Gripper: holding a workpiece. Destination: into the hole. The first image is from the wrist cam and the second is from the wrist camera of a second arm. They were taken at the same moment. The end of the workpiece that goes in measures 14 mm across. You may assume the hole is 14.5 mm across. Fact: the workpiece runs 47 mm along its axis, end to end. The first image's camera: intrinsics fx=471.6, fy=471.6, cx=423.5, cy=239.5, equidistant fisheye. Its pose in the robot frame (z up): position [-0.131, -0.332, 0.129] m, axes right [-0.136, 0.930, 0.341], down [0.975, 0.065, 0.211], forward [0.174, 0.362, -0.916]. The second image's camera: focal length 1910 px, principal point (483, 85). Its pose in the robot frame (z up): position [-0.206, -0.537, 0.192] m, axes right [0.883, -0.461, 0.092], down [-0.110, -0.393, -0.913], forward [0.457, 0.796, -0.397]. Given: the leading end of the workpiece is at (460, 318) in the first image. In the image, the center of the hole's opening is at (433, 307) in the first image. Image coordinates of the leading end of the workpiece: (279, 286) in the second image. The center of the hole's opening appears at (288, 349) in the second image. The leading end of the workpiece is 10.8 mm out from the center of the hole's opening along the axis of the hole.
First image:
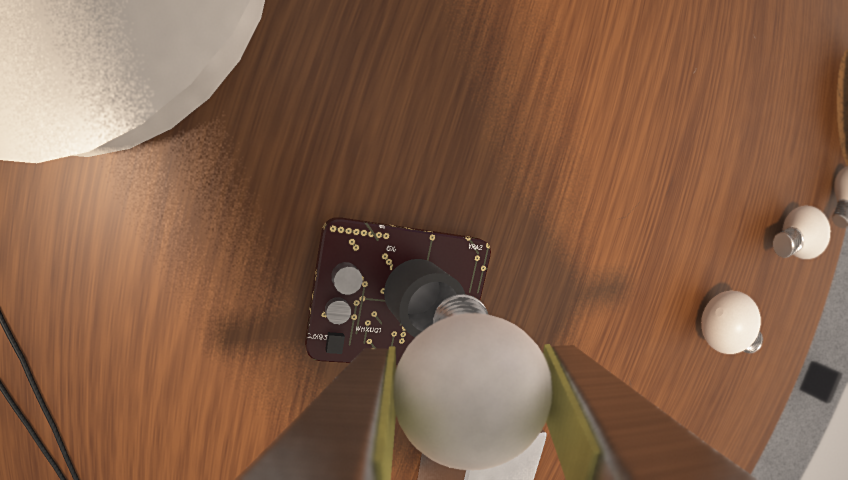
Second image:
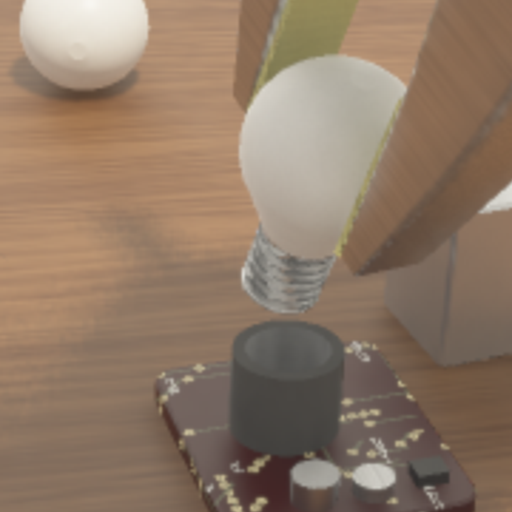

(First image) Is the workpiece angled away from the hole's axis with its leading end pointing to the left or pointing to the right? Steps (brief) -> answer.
Leading end at (460, 318)
30 mm back along its center line: (471, 386)
If it were straight, that would be at (523, 372)
The difference has a component of 47.5 px to the left
At about 4.64 px/mm, that's 47.5 / 4.64 = 10.2 mm
Its back end leans asin(10.2 / 30) = 20° that way, so its leading end points to the right
Final answer: right
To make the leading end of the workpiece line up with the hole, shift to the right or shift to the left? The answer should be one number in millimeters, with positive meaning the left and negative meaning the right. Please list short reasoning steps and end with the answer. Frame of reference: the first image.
Leading end at (460, 318), hole at (433, 307)
Gap along the axis ≈ 10.8 mm
Pushed straight in, it lands at (444, 304)
Its miss has a component of 10.8 px to the right
Scale that way ≈ 3.5 px/mm
Offset = 10.8 / 3.5 = 3.1 mm
Final answer: +3.1
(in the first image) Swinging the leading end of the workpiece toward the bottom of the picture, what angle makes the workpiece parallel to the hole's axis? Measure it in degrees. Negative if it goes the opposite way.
+4
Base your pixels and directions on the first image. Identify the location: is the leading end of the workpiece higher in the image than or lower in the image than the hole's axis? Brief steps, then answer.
Leading end at (460, 318), hole at (433, 307)
Gap along the axis ≈ 10.8 mm
Pushed straight in, it lands at (444, 304)
Its miss has a component of 2.1 px toward the top of the picture
Scale that way ≈ 3.48 px/mm
Offset = 2.1 / 3.48 = 0.6 mm
Final answer: higher
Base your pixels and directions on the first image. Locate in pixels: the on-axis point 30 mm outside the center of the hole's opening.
(484, 355)
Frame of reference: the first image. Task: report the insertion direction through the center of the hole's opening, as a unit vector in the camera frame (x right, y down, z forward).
[-0.34, -0.21, 0.92]
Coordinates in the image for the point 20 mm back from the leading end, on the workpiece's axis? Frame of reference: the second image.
(313, 202)
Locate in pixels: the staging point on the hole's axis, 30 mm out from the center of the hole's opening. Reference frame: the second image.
(298, 191)
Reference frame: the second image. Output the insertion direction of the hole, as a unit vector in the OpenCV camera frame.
[-0.09, 0.91, 0.40]
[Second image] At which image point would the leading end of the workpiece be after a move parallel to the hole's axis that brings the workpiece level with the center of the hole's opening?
(276, 341)
